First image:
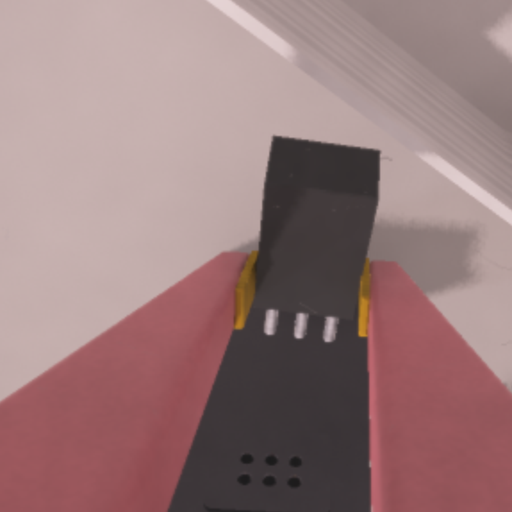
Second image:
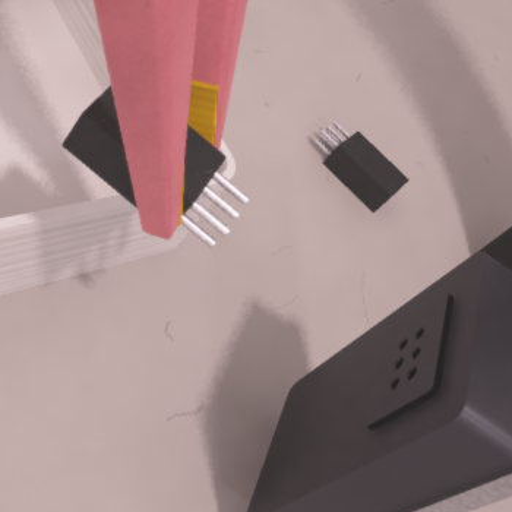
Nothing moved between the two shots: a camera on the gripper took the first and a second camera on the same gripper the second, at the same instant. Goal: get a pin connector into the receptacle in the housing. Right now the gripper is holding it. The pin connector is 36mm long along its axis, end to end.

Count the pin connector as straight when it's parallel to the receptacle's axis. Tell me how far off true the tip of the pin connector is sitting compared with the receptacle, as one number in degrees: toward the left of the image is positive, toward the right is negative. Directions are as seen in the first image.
2°
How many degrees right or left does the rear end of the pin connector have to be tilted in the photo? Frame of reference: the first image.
2° left.
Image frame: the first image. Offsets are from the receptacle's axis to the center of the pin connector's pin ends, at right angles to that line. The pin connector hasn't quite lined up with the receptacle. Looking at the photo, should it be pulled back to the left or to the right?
It should be pulled back to the left.
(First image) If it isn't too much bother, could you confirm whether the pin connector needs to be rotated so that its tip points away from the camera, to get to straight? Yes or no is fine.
No
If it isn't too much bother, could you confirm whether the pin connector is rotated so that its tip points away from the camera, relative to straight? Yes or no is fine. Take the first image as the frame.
Yes
